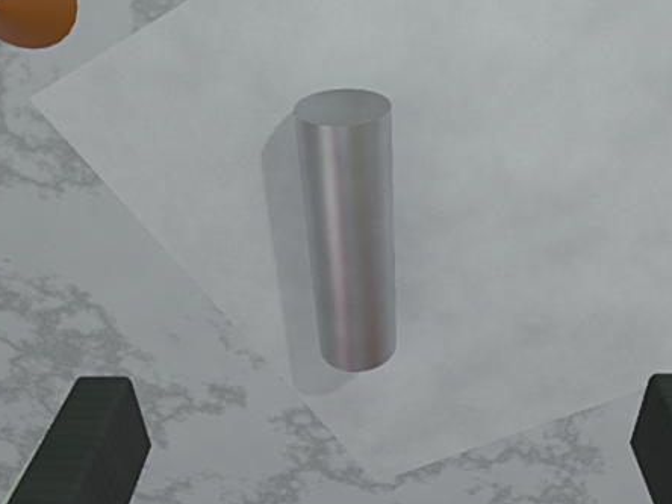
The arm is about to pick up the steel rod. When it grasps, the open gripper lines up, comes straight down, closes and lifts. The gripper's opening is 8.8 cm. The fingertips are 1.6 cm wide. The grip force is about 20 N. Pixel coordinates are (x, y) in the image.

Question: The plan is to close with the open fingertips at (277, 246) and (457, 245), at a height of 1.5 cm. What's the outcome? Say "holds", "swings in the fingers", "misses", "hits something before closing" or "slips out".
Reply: holds
